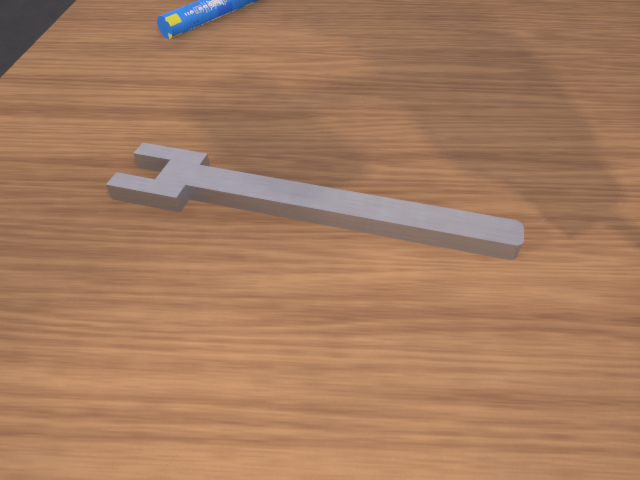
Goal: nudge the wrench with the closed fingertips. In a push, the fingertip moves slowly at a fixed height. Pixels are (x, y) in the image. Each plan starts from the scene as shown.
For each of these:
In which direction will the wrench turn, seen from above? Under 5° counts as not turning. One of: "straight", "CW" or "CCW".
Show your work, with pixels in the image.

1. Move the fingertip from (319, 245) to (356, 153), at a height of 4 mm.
Center of mass: (291, 199)
Looking along the push, its line passes 21 mm right of the center of mass.
Pushing on the right turns it counterclockwise.
Answer: CCW

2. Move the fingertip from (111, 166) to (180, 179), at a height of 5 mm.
Center of mass: (291, 199)
The line of the push goes through the center of mass.
That leaves almost no lever to turn it.
Answer: straight

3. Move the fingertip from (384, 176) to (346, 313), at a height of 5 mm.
Center of mass: (291, 199)
Looking along the push, its line passes 39 mm left of the center of mass.
Pushing on the left turns it clockwise.
Answer: CW
